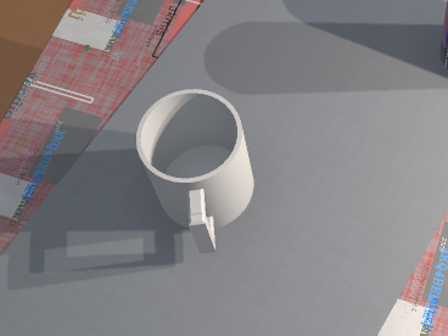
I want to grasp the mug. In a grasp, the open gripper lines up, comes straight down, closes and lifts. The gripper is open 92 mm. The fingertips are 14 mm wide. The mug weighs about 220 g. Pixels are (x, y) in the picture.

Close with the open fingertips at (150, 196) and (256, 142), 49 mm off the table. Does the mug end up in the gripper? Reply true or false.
true
